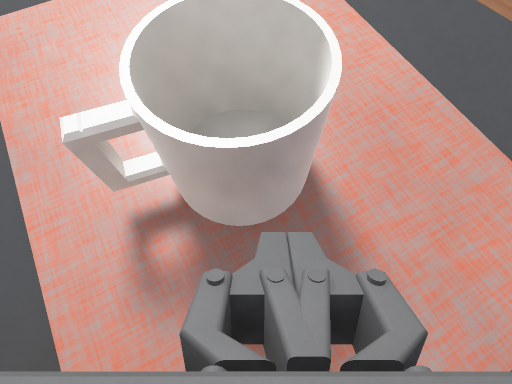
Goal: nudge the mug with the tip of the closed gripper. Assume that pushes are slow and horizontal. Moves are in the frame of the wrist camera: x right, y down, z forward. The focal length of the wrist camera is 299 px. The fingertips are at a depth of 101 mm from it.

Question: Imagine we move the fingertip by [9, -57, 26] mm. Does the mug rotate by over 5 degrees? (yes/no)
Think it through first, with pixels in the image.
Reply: The push goes from [285, 254] to [301, 107].
In the image, it goes mostly up.
The center of mass is at [226, 132]. Projected to the push's height, it's at [222, 104].
The push's line passes right of the center of mass.
Pushing up, right of the center of mass, turns it counterclockwise.
Answer: yes

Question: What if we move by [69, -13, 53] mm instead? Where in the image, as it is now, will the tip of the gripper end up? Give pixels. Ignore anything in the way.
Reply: [407, 208]

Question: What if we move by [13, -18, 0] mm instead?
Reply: [322, 202]

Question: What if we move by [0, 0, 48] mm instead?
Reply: [275, 234]
